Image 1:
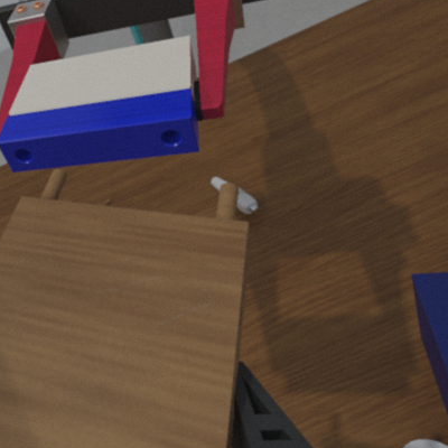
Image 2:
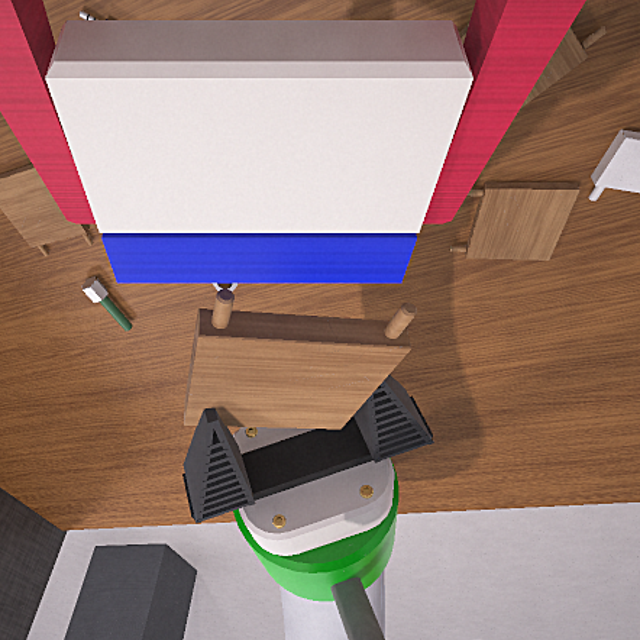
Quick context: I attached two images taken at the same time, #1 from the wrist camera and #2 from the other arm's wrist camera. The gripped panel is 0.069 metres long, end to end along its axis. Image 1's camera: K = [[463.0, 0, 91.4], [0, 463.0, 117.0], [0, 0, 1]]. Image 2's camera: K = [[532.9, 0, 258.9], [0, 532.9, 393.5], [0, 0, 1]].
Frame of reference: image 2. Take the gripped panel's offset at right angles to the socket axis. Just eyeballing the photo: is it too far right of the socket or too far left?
It's too far right.
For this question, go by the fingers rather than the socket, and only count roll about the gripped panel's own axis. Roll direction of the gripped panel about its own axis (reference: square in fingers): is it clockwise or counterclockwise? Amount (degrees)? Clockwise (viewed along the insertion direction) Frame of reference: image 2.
15° counterclockwise
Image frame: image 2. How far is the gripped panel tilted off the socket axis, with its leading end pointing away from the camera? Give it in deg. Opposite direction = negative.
-2
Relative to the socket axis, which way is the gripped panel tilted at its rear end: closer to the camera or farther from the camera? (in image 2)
Farther
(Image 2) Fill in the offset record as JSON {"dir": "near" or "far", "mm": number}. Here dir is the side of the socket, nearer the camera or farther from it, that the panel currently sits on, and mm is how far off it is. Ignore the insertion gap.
{"dir": "far", "mm": 1}
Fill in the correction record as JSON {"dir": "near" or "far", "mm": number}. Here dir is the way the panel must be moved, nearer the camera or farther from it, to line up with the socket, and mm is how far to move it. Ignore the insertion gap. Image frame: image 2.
{"dir": "near", "mm": 1}
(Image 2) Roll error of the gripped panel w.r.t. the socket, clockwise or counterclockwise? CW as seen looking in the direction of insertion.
Clockwise
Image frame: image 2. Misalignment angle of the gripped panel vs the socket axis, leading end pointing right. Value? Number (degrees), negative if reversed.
11
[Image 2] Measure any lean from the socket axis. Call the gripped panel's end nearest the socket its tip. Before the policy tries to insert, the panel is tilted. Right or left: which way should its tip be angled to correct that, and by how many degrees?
Left, 11 degrees
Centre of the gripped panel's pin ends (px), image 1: x=139, y=178
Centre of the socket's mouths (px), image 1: x=93, y=147
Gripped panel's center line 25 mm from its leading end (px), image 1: x=111, y=269
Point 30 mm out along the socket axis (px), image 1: x=74, y=235
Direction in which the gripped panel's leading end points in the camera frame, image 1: [0.30, -0.69, 0.65]
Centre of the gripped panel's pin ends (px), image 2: x=321, y=301
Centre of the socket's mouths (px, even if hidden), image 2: x=259, y=260
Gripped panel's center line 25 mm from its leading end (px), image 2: x=294, y=354
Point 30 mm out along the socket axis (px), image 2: x=259, y=342
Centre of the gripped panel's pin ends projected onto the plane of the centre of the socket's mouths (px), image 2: x=327, y=259
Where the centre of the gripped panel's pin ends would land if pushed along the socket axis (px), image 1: x=142, y=142
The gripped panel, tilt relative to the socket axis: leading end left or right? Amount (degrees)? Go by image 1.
9° right
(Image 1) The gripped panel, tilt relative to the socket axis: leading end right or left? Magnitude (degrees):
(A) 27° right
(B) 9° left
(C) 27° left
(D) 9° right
D
